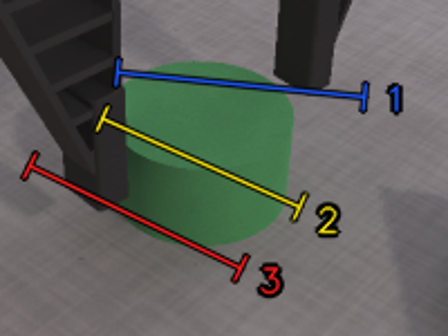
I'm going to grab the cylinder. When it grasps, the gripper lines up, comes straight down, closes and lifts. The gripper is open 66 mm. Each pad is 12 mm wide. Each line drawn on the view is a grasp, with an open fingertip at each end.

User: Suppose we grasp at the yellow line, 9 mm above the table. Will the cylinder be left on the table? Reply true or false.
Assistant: false
